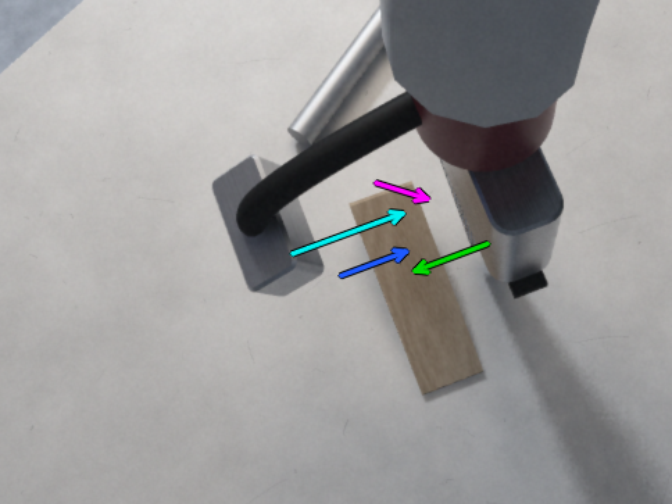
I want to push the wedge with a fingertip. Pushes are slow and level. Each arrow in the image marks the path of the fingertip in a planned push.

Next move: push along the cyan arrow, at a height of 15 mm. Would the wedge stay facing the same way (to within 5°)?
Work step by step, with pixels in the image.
The push goes from (292, 253) to (402, 213).
In the image, it goes mostly right.
The center of mass is at (408, 268).
The push's line passes above the center of mass.
Pushing right, above the center of mass, turns it clockwise.
Answer: No.
